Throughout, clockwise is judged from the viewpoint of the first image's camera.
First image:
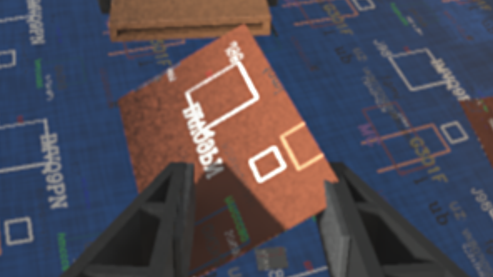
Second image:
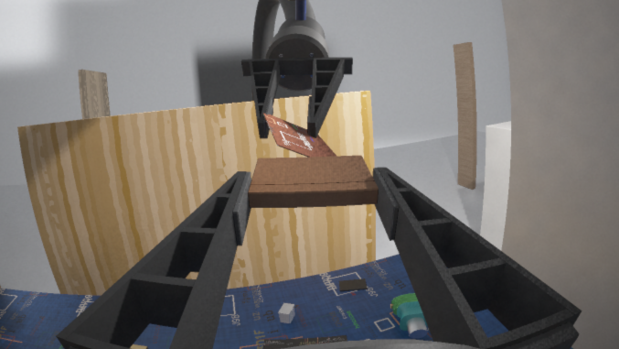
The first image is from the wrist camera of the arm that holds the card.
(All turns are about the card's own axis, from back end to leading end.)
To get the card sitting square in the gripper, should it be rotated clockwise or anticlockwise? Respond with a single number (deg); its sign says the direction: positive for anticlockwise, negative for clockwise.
-26.7
